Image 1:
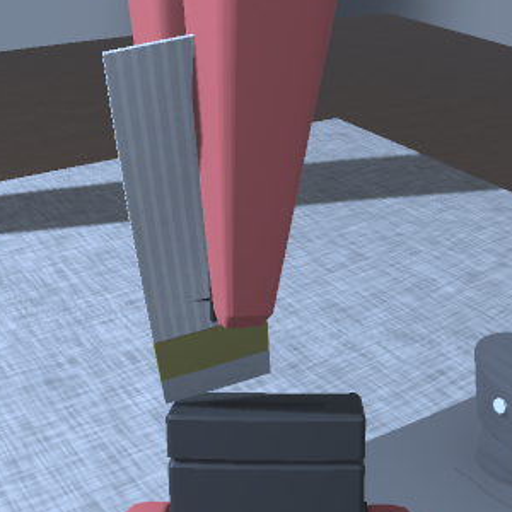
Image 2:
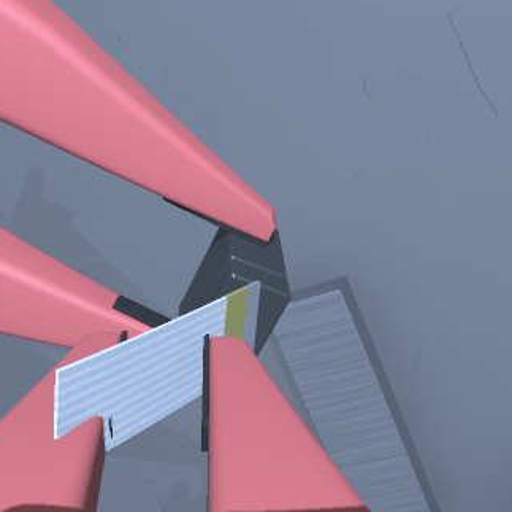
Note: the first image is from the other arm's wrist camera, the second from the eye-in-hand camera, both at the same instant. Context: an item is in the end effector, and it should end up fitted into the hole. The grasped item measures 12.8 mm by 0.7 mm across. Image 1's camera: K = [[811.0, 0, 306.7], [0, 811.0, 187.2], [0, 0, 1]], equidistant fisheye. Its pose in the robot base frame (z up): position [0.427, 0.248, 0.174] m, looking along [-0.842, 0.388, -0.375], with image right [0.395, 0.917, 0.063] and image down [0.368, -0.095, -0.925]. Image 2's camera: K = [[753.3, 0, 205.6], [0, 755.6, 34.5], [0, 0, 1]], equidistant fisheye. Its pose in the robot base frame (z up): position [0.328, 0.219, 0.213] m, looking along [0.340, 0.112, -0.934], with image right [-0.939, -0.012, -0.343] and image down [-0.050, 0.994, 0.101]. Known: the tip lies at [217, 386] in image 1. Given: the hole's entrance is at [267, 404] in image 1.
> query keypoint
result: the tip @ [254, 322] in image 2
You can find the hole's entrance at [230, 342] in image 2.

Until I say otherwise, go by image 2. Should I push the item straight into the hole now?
Not yet. Tilt the item's back end 29 degrees to the right and 18 degrees further from the camera, pivoting on its tip. Twist it 22 degrees clockwise, as seen from its back end. Move the item 4 mm to the left and 5 mm further from the camera. Then slide it straight in.
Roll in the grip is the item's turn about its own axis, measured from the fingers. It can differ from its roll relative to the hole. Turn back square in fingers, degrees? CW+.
-4°
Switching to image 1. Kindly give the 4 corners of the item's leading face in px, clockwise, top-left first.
[164, 399], [268, 368], [270, 373], [166, 404]
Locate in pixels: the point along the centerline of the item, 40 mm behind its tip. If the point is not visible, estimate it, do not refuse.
[181, 76]
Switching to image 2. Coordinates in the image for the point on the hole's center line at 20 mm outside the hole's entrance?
[233, 426]
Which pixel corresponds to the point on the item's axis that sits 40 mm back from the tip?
[78, 415]
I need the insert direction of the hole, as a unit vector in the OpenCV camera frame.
[0.01, -0.19, 0.98]
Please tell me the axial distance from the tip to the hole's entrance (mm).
2 mm
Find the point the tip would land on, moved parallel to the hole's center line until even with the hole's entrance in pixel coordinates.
[253, 315]
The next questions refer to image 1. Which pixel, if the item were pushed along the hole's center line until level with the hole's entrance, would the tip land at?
[218, 400]
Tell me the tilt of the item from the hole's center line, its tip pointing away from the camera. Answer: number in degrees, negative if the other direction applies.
33
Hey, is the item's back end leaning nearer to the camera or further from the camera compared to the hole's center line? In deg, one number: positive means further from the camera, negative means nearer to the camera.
-33
